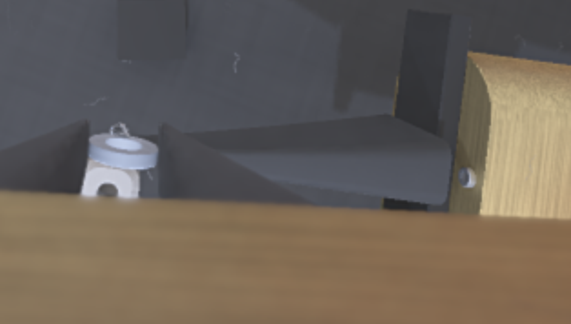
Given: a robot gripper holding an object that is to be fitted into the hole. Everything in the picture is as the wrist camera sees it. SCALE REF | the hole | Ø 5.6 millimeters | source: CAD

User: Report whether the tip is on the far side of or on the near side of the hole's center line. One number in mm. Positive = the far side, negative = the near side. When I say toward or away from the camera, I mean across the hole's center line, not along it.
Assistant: -17.8
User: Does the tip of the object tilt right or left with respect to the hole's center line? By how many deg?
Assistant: 4.7° left
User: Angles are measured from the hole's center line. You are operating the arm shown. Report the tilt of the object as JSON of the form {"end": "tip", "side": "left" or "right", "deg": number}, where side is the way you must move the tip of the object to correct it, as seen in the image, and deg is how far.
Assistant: {"end": "tip", "side": "right", "deg": 4.7}
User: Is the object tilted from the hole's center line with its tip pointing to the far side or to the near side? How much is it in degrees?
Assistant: 0.8° to the far side
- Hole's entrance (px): [107, 194]
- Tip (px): [119, 132]
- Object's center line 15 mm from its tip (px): [122, 150]
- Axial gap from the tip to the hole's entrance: 7.1 mm
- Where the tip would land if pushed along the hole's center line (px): [120, 125]
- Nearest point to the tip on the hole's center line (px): [106, 204]
